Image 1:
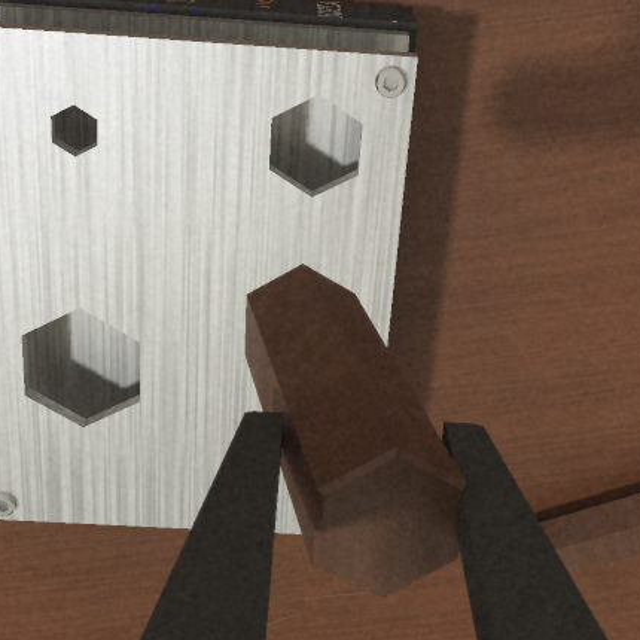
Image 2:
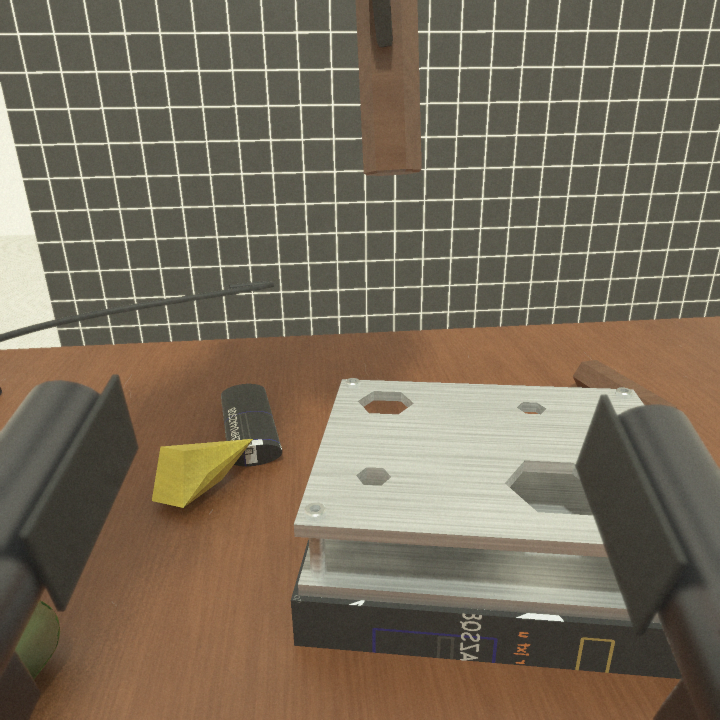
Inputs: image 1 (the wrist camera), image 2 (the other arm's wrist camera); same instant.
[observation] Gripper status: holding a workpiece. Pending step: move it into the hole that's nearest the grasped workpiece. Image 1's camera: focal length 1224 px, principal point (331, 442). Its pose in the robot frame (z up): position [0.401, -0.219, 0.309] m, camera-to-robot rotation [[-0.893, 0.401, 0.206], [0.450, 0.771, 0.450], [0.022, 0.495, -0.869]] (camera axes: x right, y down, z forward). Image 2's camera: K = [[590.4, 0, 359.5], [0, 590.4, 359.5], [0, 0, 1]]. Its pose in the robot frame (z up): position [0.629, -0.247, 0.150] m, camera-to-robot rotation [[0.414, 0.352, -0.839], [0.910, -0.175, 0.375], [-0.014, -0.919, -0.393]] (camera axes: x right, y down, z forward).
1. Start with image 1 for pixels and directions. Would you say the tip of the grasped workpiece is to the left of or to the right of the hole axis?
left
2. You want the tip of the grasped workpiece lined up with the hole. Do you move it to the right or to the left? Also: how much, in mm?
right, 3.6 mm
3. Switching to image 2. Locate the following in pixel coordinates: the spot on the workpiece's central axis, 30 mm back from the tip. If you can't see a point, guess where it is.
(389, 80)
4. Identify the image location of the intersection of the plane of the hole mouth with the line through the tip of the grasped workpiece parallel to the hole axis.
(390, 406)
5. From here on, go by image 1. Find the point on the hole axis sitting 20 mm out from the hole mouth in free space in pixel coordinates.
(316, 174)
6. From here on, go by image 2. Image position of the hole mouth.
(385, 402)
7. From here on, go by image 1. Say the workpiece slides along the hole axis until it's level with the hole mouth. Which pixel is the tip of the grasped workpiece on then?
(299, 156)
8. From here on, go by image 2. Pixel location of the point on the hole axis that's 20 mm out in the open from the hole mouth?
(385, 357)
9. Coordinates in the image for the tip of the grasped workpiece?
(392, 173)
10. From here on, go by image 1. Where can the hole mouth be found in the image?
(315, 147)
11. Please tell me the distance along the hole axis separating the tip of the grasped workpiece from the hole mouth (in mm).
91.1 mm
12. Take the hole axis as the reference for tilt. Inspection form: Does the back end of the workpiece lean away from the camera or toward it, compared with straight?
The back end leans 2.5° toward the camera.
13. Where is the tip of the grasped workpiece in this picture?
(298, 322)
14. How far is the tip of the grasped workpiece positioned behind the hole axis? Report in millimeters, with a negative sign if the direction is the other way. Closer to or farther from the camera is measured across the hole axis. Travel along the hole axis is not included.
2.2
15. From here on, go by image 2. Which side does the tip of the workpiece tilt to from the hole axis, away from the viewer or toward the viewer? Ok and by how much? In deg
toward, 9.4°
